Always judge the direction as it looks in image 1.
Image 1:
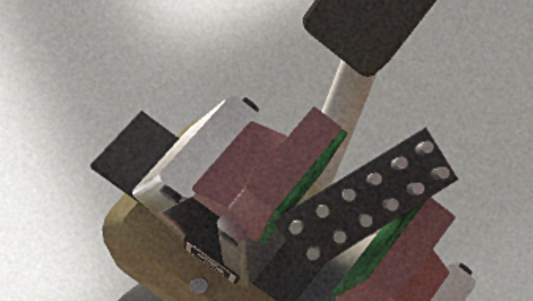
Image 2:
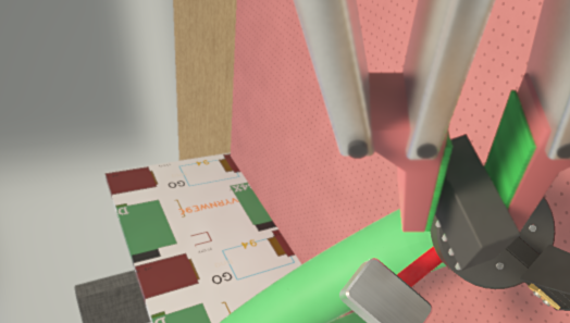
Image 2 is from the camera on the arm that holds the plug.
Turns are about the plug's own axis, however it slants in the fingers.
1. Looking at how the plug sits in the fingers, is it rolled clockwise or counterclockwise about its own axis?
clockwise
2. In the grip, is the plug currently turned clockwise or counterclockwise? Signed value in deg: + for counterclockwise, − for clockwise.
-20
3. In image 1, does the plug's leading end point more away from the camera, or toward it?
toward
